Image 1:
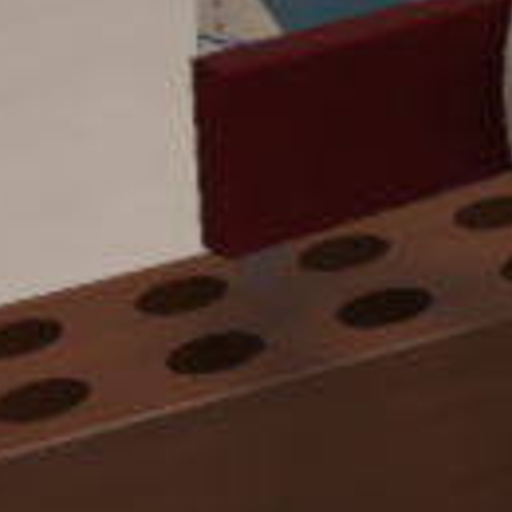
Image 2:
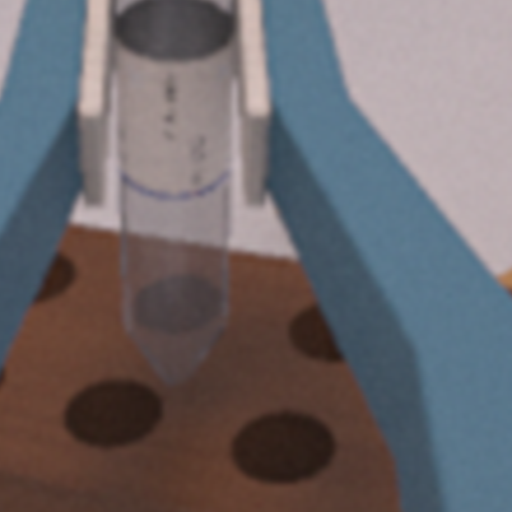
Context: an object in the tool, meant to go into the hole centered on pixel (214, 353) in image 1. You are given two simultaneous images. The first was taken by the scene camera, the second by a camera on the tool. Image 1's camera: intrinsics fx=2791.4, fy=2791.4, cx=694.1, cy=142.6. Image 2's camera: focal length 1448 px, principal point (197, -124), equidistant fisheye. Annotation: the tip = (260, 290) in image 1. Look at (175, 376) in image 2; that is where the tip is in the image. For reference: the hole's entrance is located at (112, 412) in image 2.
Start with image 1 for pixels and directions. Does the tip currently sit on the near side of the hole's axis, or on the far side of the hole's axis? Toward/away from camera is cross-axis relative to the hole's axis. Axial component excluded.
Far side
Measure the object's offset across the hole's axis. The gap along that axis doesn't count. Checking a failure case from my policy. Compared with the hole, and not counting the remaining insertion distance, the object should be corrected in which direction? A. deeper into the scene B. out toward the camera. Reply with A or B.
B
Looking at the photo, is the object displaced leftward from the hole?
No
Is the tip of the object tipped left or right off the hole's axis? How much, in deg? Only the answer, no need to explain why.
Left, 7.8°
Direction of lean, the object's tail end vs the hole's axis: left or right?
Right
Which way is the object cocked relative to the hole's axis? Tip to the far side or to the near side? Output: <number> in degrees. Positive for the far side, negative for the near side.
3.0
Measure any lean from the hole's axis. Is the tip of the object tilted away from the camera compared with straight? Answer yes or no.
yes
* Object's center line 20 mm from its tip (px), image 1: (253, 160)
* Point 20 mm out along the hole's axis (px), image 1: (186, 223)
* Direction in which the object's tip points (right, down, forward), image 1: [-0.01, 0.93, 0.36]
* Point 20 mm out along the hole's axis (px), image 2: (94, 305)
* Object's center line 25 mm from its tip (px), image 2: (174, 247)
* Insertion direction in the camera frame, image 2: [0.09, 0.92, 0.39]
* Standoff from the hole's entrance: 5.9 mm
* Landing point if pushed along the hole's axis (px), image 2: (179, 407)
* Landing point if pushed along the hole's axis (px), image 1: (268, 328)
